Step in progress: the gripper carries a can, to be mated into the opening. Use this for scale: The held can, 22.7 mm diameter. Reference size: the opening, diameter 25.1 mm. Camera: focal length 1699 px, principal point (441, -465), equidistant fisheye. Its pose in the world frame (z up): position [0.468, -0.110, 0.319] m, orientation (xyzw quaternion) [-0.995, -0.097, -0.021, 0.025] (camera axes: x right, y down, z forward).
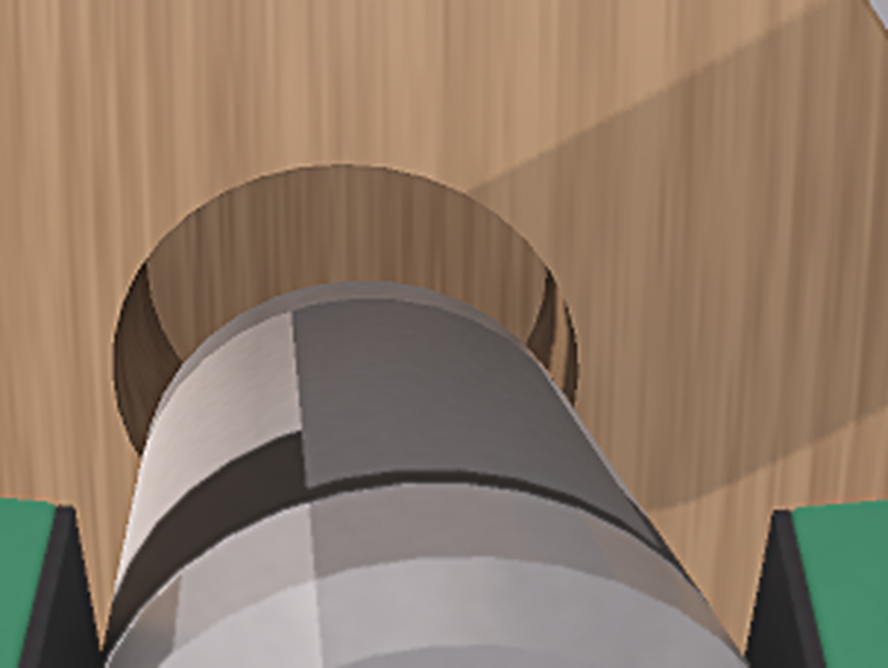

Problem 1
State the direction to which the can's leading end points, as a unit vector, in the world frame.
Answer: [-0.02, -0.19, -0.98]
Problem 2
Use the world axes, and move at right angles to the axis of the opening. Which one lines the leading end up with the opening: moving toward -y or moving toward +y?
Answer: +y
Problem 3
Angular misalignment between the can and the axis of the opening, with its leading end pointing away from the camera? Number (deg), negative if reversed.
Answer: 10.3
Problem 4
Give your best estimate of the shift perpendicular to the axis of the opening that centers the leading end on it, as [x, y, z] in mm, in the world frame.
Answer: [-1.6, 4.2, 0.0]
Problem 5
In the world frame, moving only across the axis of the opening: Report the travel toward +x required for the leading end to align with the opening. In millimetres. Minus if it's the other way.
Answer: -2
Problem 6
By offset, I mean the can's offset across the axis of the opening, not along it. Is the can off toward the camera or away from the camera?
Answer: away from the camera
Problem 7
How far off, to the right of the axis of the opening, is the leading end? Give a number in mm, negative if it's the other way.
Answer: 1
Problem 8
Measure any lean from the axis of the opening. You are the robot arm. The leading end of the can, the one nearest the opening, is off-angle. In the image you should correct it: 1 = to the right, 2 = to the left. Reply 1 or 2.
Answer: 1
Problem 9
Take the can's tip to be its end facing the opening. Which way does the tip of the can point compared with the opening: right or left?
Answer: Left
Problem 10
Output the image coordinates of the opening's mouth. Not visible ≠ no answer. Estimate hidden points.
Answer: (345, 378)
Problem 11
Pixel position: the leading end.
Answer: (360, 473)
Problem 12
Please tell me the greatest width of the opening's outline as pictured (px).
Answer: 465
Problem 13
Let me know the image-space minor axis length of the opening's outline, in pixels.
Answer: 401
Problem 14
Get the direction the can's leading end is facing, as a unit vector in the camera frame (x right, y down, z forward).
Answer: [-0.11, 0.22, 0.97]
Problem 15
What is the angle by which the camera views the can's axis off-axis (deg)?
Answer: 18.9
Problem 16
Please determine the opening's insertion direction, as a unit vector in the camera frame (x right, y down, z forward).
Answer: [-0.05, 0.05, 1.00]
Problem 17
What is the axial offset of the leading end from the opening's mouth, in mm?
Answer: 3
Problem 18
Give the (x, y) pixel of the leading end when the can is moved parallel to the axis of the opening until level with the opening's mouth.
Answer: (360, 448)
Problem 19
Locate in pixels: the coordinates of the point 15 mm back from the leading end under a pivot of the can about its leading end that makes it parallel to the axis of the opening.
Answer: (361, 625)
